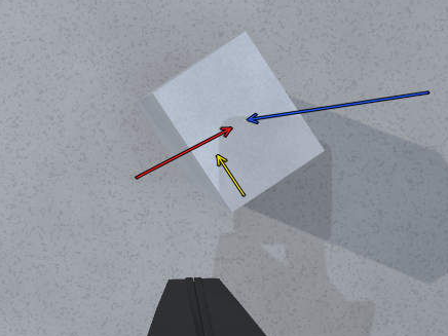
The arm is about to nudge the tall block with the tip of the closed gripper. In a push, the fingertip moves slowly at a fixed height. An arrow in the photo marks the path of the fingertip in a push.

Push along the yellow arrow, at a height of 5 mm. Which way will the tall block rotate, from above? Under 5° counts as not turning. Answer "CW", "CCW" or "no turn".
no turn
